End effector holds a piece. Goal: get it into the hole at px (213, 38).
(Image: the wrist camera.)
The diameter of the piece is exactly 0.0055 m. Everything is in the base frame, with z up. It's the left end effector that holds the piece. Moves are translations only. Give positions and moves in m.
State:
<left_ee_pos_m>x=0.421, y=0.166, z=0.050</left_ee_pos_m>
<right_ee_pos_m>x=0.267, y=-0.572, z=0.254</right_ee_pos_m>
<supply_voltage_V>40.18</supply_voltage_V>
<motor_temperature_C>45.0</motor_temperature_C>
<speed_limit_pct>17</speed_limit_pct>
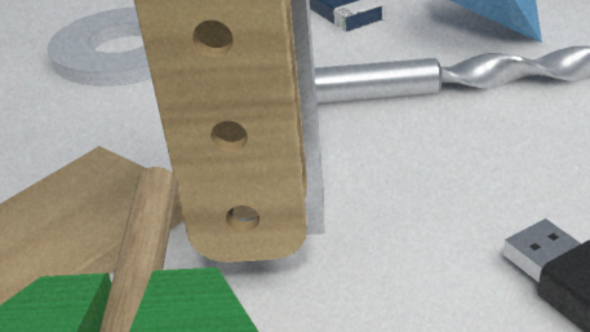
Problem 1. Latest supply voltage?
40.18 V
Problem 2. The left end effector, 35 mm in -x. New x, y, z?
x=0.386, y=0.166, z=0.050
